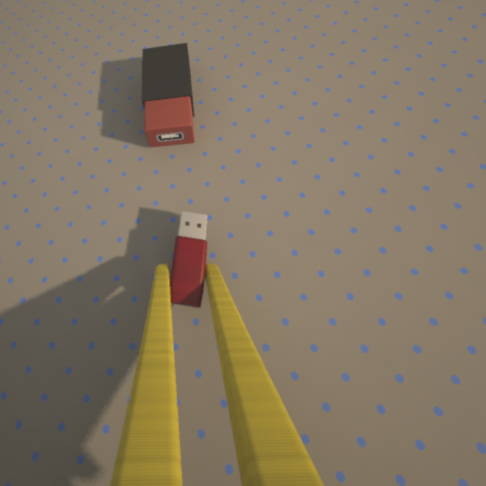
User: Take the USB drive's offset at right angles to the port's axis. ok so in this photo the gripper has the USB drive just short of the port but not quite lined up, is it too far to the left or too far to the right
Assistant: too far to the right

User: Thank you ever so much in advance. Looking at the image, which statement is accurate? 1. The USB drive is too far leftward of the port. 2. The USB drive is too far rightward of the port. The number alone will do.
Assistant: 2

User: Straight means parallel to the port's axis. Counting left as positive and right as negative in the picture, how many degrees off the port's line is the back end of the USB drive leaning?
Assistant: 10°

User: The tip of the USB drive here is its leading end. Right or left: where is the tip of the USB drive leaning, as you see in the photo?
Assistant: right

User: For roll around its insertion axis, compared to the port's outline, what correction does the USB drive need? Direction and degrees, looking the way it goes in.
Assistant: Counterclockwise 10°

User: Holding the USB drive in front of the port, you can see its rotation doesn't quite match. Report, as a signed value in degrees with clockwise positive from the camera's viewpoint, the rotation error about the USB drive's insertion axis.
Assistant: +10 degrees

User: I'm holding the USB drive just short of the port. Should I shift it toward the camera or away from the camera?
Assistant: I should shift it away from the camera.
